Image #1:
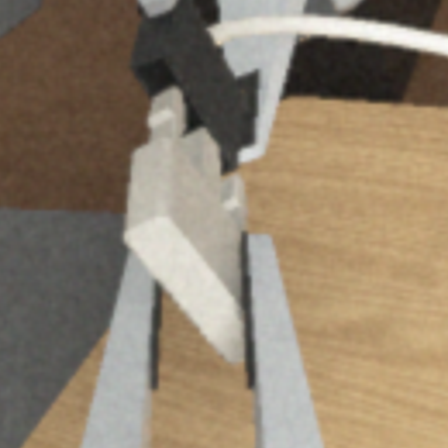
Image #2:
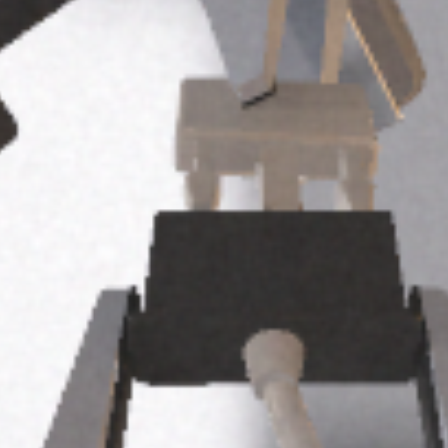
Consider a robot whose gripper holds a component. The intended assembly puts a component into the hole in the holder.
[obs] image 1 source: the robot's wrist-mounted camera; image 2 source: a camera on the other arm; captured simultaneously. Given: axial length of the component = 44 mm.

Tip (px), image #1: [200, 142]
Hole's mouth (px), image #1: [185, 120]
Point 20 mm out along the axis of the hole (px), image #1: [175, 184]
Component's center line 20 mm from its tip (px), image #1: [200, 204]
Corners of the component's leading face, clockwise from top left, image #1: [152, 98], [175, 86], [244, 183], [222, 194]
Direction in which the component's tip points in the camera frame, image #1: [-0.01, -0.60, 0.80]
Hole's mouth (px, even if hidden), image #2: [273, 235]
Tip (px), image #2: [281, 222]
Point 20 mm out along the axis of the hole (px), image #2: [272, 156]
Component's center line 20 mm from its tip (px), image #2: [276, 160]
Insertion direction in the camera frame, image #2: [0.00, 0.59, -0.81]
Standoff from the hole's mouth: 7.7 mm
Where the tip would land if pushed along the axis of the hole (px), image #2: [281, 255]
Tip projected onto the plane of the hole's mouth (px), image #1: [203, 118]
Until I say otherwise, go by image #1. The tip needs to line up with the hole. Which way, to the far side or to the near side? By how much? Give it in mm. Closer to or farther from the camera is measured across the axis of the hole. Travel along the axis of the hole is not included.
1.0 mm to the far side
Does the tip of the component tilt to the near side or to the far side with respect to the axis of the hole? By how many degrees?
5° to the far side
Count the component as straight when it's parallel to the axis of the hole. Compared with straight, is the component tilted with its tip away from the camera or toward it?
It's tilted with its tip away from the camera.
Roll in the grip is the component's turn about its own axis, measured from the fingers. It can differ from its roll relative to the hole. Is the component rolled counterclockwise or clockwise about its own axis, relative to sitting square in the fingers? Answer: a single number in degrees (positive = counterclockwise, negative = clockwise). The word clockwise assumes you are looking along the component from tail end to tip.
31
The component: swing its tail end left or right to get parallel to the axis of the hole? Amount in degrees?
4° left
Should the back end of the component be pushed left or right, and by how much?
Left, 4°
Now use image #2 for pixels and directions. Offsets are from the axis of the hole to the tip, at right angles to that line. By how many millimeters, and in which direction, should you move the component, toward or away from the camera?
3.5 mm toward the camera
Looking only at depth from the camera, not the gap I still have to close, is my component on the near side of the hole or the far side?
It's on the far side.
